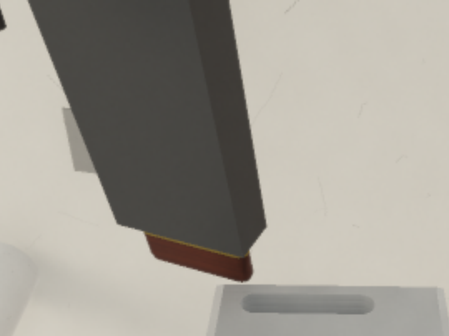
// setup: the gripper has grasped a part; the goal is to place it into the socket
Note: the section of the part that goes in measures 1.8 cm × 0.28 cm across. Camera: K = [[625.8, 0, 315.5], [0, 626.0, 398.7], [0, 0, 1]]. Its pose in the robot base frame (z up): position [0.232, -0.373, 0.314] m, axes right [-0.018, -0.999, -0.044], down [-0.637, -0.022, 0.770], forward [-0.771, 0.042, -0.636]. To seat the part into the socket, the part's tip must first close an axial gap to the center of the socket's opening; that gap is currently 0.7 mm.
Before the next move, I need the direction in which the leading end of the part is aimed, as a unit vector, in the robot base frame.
[-1.00, -0.05, -0.05]
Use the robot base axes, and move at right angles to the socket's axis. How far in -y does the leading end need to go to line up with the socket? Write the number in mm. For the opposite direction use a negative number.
16.6
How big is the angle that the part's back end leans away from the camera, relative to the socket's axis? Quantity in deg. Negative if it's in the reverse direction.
-3.8
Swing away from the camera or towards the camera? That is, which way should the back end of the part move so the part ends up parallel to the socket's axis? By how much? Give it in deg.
Away, 3.8 deg
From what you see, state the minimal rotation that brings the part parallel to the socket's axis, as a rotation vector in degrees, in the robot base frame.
[0, 4, -4]
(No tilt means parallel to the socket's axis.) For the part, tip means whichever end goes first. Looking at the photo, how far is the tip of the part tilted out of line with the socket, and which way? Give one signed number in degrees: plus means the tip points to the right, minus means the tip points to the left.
4.5°
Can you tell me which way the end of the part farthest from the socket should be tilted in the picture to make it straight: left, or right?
Right
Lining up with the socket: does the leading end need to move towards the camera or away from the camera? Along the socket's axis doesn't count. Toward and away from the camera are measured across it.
Towards
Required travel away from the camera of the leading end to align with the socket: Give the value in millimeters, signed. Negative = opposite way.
-10.2
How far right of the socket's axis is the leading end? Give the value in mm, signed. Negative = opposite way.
-15.1
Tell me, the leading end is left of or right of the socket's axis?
Left
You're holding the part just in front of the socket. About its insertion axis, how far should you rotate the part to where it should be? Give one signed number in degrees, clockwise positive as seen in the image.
-23.6°
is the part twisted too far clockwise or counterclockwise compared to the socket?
clockwise
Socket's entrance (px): (307, 303)
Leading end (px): (202, 265)
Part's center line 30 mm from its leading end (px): (144, 64)
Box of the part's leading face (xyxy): [152, 247, 253, 283]
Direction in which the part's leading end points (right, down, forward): [0.07, 0.60, 0.80]
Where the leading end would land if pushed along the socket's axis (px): (202, 269)
